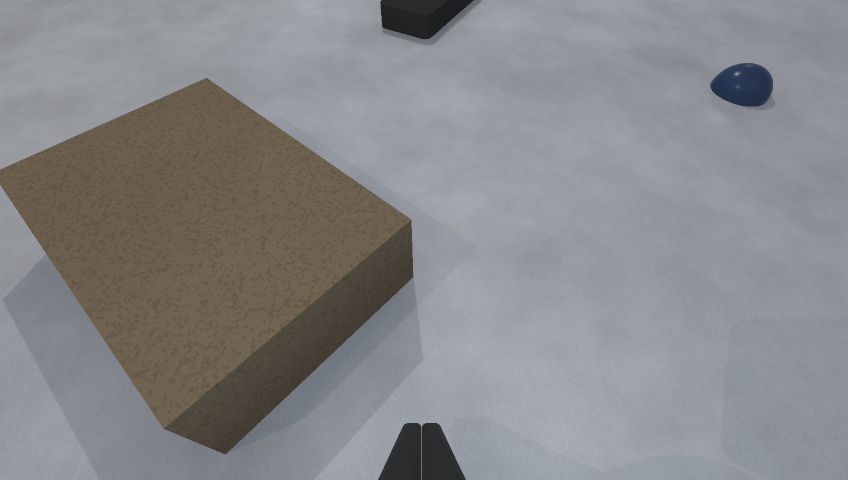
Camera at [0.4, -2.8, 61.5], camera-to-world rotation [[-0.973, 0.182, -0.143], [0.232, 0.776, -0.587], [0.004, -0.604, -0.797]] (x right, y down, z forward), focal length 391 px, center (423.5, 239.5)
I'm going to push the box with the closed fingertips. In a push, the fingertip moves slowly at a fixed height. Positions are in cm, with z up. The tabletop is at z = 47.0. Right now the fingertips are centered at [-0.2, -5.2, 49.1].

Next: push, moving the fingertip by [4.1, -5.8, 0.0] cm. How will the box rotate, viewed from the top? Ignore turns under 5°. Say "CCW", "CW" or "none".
none

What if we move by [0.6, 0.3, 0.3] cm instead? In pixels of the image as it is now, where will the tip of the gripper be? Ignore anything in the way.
[402, 446]

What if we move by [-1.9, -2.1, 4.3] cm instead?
[478, 278]
